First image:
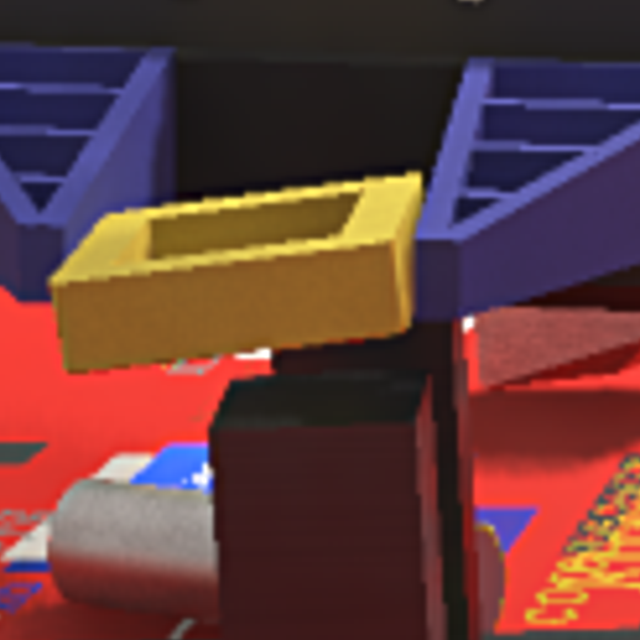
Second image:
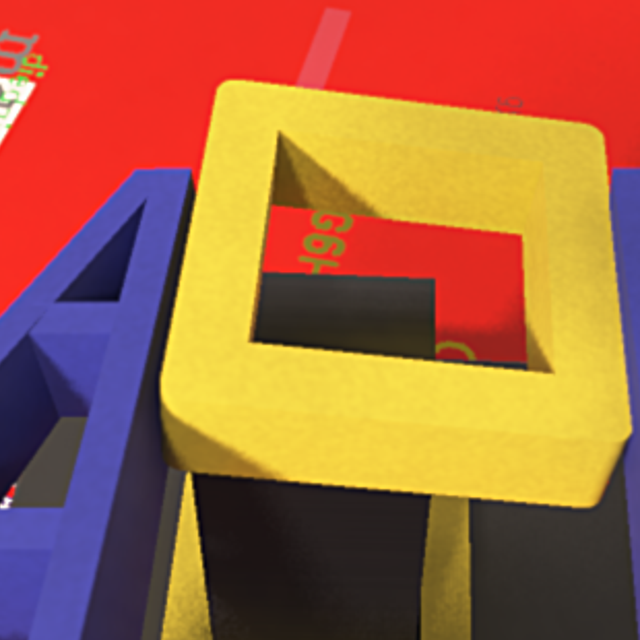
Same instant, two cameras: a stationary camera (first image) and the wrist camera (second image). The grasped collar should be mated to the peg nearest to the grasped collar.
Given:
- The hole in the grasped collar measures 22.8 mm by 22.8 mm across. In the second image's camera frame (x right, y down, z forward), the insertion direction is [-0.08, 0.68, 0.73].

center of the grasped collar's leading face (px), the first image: (254, 316)
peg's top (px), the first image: (320, 399)
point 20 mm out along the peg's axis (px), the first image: (308, 205)
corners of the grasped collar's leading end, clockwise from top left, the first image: (119, 299), (434, 259), (405, 335), (61, 377)
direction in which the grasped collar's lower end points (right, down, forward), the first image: [0.16, 0.96, 0.24]
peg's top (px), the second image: (319, 359)
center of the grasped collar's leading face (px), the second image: (393, 317)
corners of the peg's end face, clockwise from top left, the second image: (215, 269), (435, 278), (435, 460), (187, 453)
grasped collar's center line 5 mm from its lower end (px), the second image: (401, 279)
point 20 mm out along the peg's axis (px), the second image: (318, 202)
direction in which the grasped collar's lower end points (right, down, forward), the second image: [-0.16, 0.67, 0.73]
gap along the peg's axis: 8.4 mm
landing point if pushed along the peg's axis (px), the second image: (390, 378)
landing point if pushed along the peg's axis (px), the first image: (260, 396)

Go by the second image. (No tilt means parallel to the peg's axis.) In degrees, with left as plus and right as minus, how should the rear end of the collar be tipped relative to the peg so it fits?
+5°

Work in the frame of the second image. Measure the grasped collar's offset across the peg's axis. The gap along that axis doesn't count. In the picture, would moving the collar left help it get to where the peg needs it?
Yes

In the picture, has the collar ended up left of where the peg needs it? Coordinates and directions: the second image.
No

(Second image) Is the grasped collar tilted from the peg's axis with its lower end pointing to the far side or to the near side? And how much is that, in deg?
1° to the far side

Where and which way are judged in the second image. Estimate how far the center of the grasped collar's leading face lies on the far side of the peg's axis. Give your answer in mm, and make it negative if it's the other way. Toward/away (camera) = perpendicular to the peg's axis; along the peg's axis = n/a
-2.0

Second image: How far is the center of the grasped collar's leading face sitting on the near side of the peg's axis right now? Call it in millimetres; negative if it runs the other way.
2.0

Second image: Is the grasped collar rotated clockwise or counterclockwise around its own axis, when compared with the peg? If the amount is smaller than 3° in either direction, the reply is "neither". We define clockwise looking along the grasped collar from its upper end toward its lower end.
neither

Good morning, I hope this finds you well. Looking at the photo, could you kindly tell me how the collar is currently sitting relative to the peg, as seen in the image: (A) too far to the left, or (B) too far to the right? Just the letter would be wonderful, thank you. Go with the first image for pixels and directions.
A

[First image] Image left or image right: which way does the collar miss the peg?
Image left
